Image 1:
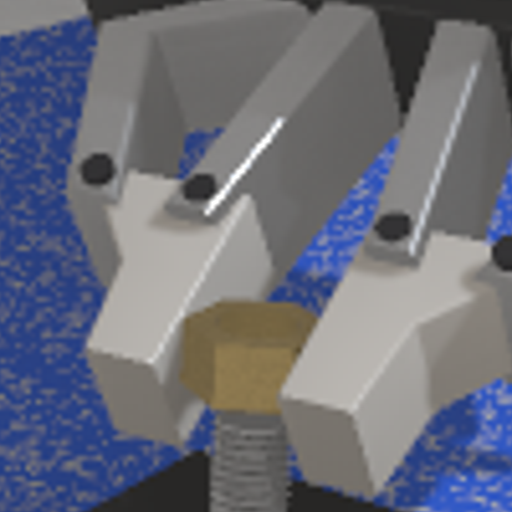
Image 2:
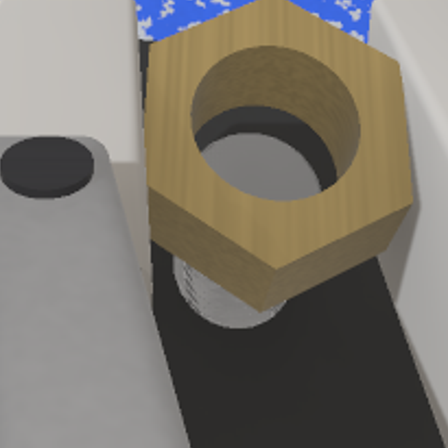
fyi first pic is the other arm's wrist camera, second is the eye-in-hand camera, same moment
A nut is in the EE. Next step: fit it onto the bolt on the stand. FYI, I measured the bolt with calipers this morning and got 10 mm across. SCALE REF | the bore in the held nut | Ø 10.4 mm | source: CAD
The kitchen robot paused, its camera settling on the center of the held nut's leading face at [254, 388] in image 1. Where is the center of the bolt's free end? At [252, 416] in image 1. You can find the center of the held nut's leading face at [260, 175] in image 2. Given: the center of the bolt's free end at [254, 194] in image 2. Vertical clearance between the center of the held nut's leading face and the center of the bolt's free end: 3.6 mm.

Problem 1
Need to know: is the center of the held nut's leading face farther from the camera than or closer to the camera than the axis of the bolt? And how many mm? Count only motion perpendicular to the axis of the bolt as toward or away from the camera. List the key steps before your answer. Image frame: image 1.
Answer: Image 1: lower end at [254, 388], bolt at [252, 416]
Image 2: lower end at [260, 175], bolt at [254, 194]
Let g be the gap along the axis, d the offset away from image 1's camera, and s the offset to the right in image 1
s ≈ 0.0 mm
In image 1 it looks 3.4 mm out along the axis: 0.92 g + 0.38 d = 3.4
In image 2 it looks 1.3 mm out along the axis: 0.39 g - 0.64 d - 0.66 s = 1.3
Solving: g = 3.6 mm, d = 0.2 mm
Answer: Farther, 0.2 mm
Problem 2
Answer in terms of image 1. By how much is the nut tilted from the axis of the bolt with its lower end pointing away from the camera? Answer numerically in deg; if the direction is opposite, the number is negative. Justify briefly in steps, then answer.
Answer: If it were straight, the nut would be seen about 68° from end-on
It's seen about 68° from end-on
Its back end leans 68 - 68 = 0°
Answer: 0
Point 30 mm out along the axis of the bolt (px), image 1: [264, 183]
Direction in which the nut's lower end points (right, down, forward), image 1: [-0.03, 0.95, 0.31]
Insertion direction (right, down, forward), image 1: [-0.02, 0.95, 0.31]
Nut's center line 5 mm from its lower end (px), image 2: [268, 143]
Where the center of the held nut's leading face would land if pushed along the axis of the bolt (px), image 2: [254, 195]
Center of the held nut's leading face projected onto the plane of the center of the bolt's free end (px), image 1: [253, 415]
